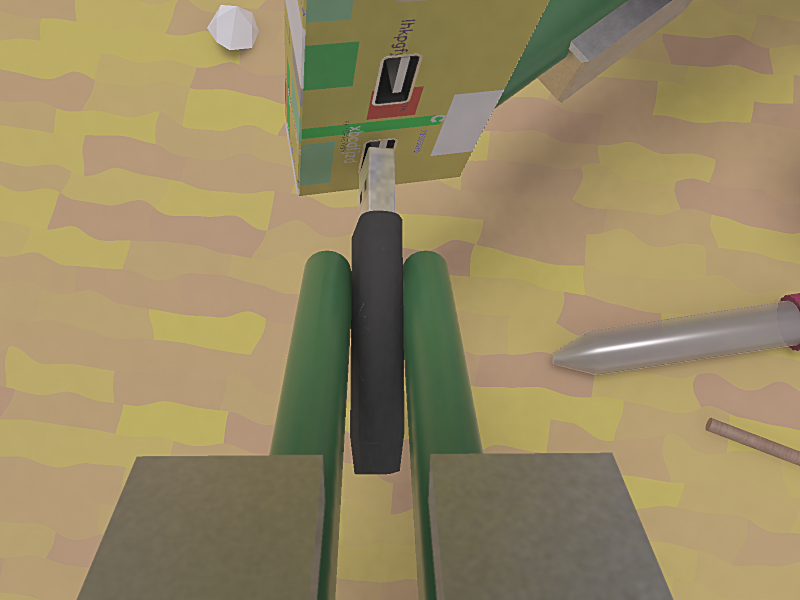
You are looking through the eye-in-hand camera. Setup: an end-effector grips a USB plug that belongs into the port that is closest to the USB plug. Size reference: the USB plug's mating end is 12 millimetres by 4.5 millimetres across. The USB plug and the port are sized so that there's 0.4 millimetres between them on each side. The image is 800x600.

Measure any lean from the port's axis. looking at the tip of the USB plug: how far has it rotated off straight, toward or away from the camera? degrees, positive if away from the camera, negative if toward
+2°

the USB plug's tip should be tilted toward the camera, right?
yes

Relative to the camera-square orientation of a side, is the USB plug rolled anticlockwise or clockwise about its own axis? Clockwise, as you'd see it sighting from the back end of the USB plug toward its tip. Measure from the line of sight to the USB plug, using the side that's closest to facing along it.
Clockwise
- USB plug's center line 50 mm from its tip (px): (376, 451)
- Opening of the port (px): (377, 157)
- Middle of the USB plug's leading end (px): (376, 162)
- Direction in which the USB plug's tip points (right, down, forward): [-0.01, -0.96, 0.27]

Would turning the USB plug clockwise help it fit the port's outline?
No.

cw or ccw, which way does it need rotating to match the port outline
ccw
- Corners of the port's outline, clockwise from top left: (366, 142), (396, 139), (386, 170), (359, 173)

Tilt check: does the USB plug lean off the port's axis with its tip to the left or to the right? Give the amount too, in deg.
Right, 10 degrees

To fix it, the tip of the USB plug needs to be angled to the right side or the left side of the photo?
It needs to be angled to the left side.
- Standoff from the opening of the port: 2.9 mm

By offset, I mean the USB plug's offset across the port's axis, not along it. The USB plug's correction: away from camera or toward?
Away from the camera.

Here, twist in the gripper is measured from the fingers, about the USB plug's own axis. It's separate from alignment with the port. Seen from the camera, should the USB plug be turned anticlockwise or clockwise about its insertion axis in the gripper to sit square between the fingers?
Anticlockwise

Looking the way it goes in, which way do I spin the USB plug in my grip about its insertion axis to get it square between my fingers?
Counterclockwise
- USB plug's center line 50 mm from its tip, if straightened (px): (432, 446)
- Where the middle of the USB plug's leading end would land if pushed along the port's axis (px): (373, 147)
